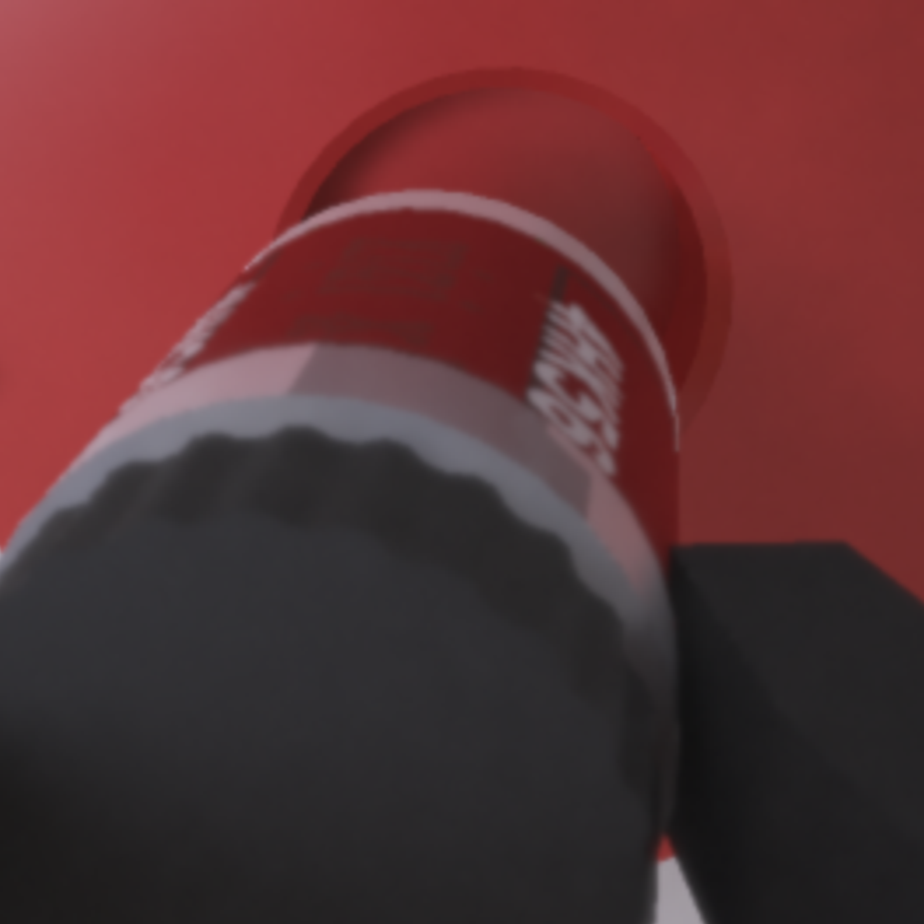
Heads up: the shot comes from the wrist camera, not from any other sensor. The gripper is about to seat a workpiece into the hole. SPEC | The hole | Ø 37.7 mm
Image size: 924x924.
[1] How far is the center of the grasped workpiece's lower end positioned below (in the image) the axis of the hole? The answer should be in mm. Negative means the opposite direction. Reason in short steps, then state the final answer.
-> Leading end at [430, 429], hole at [497, 308]
Gap along the axis ≈ 31.1 mm
Pushed straight in, it lands at [408, 327]
Its miss has a component of 18.9 px down in the image
Scale that way ≈ 11.13 px/mm
Offset = 18.9 / 11.13 = 1.7 mm
=> 1.7

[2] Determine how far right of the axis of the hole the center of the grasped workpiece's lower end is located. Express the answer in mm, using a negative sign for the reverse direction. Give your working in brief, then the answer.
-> Leading end at [430, 429], hole at [497, 308]
Gap along the axis ≈ 31.1 mm
Pushed straight in, it lands at [408, 327]
Its miss has a component of 88.6 px left
Scale that way ≈ 11.34 px/mm
Offset = 88.6 / 11.34 = 7.8 mm
=> -7.8

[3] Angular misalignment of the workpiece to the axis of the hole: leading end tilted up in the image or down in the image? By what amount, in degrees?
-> 0 degrees

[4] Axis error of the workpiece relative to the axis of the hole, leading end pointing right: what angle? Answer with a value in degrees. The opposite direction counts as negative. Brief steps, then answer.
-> Leading end at [430, 429]
50 mm back along its center line: [322, 713]
If it were straight, that would be at [491, 712]
The difference has a component of 167.9 px left
At about 19.48 px/mm, that's 167.9 / 19.48 = 8.6 mm
Its rear end leans asin(8.6 / 50) = 10° that way, so its leading end points right
=> 10

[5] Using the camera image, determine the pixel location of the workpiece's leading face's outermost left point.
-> [218, 419]

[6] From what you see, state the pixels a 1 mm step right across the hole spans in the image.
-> 11.4

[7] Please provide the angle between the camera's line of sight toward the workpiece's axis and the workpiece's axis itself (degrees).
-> 18 degrees

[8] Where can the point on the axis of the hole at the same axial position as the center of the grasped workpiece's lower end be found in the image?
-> [536, 407]
